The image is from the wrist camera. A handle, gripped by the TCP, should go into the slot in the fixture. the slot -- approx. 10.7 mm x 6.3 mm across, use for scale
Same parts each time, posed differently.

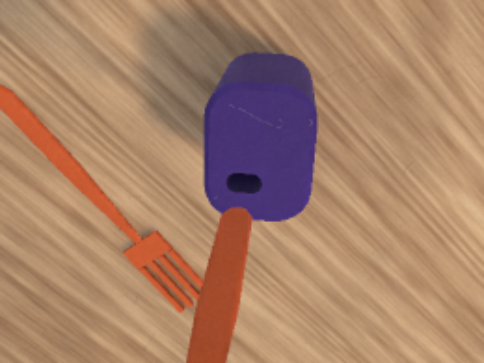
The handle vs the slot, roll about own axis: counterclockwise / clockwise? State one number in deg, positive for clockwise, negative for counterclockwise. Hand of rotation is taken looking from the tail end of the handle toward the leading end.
0
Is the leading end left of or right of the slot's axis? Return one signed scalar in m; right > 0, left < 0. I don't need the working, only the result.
0.000
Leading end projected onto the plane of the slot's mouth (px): (244, 183)

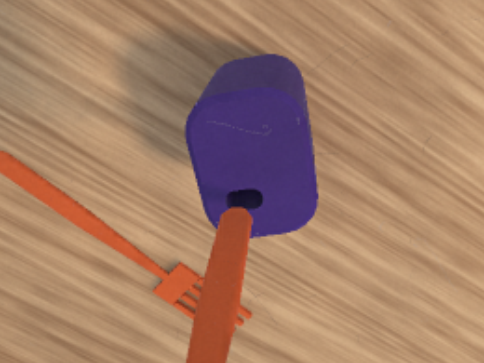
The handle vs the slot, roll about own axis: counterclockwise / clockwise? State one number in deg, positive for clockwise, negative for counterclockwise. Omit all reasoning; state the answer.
+13
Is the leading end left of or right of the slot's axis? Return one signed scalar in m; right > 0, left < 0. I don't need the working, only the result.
-0.001
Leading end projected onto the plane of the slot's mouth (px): (240, 200)

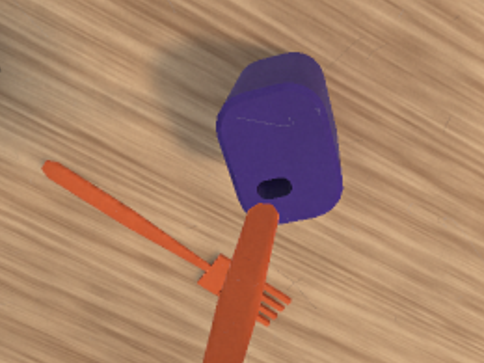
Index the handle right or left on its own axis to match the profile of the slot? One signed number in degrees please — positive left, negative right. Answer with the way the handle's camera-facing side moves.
+19
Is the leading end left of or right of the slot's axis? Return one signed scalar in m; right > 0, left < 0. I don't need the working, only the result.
-0.002
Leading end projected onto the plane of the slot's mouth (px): (270, 177)

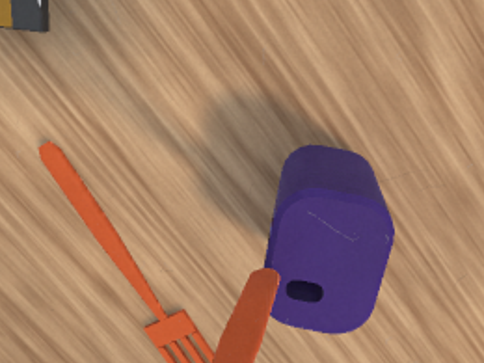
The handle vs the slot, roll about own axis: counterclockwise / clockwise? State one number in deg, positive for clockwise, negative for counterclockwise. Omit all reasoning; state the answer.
-14
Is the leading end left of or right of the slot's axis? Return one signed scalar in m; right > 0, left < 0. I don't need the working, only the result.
-0.011
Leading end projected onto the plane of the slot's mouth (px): (266, 271)

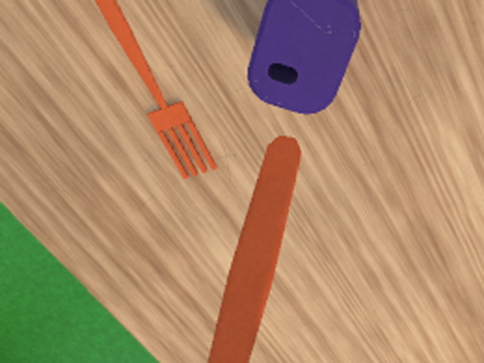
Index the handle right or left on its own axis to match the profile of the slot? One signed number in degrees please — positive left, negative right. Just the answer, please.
-10
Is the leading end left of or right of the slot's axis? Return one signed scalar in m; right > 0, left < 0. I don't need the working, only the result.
+0.005
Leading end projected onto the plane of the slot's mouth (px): (301, 56)

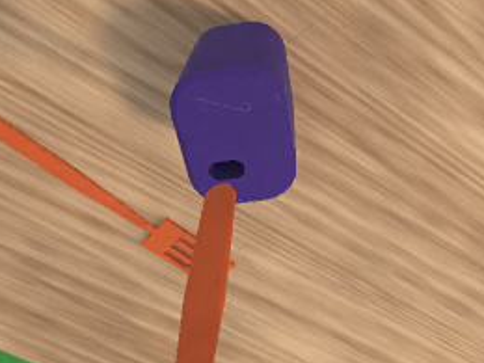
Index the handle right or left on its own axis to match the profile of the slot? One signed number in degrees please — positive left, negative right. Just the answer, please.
-6
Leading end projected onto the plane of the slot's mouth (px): (227, 155)

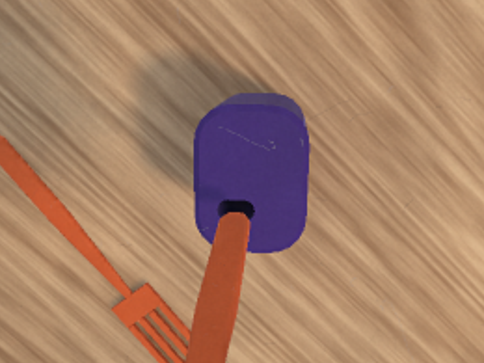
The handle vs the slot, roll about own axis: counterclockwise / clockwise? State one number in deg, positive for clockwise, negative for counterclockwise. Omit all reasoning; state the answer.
+2
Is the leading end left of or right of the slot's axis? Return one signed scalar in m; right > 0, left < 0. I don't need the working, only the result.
+0.001
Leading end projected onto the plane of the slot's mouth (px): (239, 206)

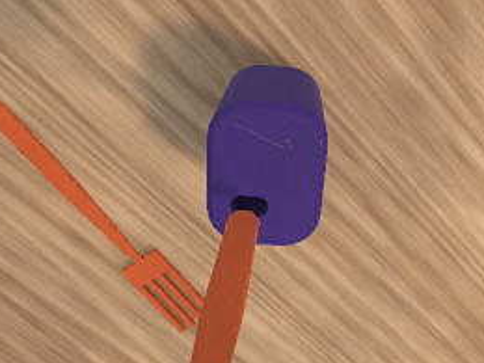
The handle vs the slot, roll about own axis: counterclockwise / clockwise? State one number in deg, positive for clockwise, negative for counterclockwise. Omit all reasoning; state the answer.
+3
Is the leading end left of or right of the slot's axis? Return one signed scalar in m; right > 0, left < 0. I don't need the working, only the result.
-0.001
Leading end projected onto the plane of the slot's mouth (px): (247, 201)
